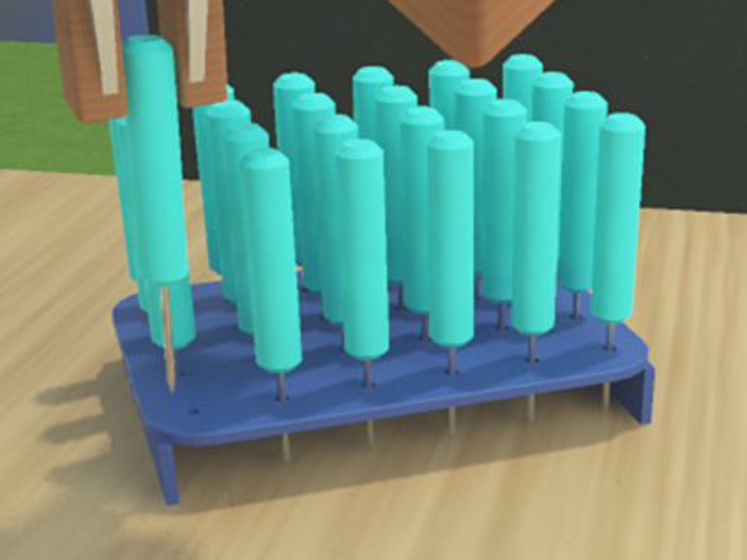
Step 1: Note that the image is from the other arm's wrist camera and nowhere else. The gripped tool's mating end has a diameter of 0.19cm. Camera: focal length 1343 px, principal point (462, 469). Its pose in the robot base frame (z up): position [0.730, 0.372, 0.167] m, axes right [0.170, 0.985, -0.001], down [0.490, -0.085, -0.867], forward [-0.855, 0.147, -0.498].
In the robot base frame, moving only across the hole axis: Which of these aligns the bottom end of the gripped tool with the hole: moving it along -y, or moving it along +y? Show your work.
Move right ≈ 4.0 mm, along [-0.06, 1.00, 0.00]
Move to the far side ≈ 5.9 mm, along [-1.00, -0.06, 0.00]
y: 4.0 × 1.0 + 5.9 × -0.06 = 3.6 mm
Answer: +y
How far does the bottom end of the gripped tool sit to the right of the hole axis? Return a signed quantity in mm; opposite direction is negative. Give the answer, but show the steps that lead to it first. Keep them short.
Tip at (172, 392), hole at (192, 411)
Gap along the axis ≈ 8.3 mm
Pushed straight in, it lands at (176, 424)
Its miss has a component of 17.2 px left
Scale that way ≈ 4.3 px/mm
Offset = 17.2 / 4.3 = 4.0 mm
Answer: -4.0
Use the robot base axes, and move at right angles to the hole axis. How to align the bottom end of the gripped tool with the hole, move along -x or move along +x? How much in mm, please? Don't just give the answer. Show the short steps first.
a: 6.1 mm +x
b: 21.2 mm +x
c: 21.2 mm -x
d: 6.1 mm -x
Move right ≈ 4.0 mm, along [-0.06, 1.00, 0.00]
Move to the far side ≈ 5.9 mm, along [-1.00, -0.06, 0.00]
x: 4.0 × -0.06 + 5.9 × -1.0 = -6.1 mm
Answer: d
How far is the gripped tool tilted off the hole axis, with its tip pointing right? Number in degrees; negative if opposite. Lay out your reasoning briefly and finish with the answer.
Tip at (172, 392)
50 mm back along its center line: (156, 181)
If it were straight, that would be at (147, 182)
The difference has a component of 8.9 px right
At about 4.78 px/mm, that's 8.9 / 4.78 = 1.9 mm
Its back end leans asin(1.9 / 50) = 2° that way, so its tip points left
Answer: -2
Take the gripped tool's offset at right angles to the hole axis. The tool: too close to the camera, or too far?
Too close
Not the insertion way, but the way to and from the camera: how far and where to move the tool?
5.9 mm farther from the camera
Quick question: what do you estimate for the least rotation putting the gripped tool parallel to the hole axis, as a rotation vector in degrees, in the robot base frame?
[2, 0, 0]
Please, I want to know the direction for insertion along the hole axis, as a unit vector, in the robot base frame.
[0.00, 0.00, -1.00]
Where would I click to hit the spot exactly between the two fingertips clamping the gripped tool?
(146, 100)
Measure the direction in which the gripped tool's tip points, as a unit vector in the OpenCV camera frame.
[-0.03, 0.87, 0.49]
